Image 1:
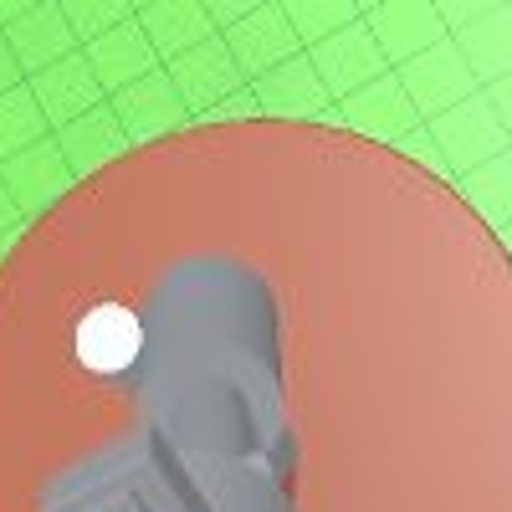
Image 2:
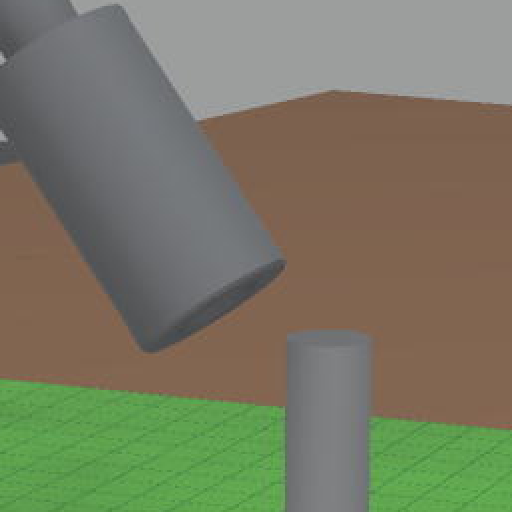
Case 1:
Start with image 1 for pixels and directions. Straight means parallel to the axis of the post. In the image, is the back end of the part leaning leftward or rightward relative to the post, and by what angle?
Rightward, 14°

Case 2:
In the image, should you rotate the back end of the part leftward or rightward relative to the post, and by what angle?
Leftward, 14°

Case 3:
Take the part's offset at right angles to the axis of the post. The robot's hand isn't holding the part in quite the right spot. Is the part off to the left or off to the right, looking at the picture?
It's off to the right.

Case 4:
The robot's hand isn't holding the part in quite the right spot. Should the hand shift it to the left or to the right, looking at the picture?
It should shift it to the left.

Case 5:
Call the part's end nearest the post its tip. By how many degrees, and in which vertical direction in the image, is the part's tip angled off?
34° up
